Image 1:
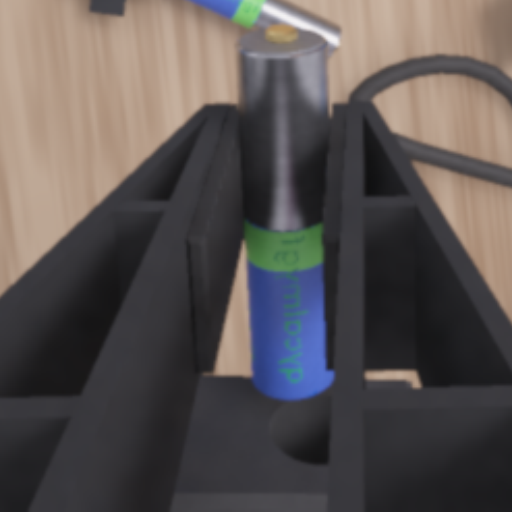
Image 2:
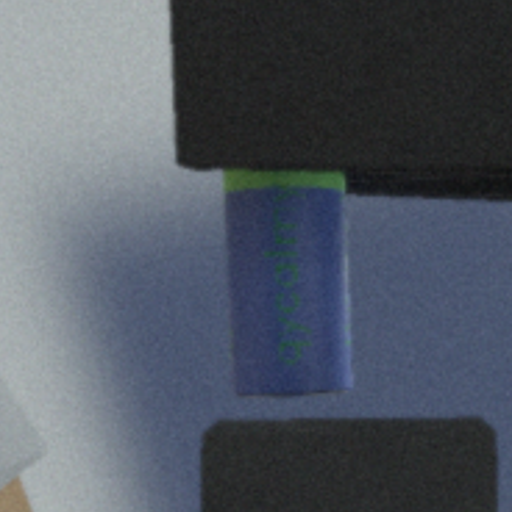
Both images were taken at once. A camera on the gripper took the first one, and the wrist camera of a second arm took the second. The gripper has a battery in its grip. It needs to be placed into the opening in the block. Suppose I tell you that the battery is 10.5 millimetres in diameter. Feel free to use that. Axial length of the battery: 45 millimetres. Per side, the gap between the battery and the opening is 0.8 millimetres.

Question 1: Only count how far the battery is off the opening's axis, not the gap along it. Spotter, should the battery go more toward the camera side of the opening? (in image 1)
Yes
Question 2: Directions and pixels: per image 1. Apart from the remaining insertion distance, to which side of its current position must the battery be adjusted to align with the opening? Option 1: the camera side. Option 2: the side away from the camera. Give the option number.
1
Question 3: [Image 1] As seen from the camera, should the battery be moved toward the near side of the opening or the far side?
near
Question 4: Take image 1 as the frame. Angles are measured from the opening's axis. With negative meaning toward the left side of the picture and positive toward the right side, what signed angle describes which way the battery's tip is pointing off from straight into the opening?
+7°
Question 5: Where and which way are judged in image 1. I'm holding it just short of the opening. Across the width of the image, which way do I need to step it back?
To the right.
